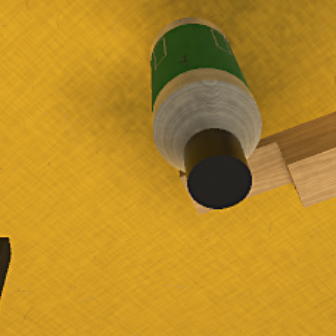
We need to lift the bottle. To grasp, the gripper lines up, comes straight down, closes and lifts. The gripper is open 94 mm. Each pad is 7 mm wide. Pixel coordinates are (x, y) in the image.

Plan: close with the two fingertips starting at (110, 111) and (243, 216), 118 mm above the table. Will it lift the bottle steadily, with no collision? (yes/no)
no
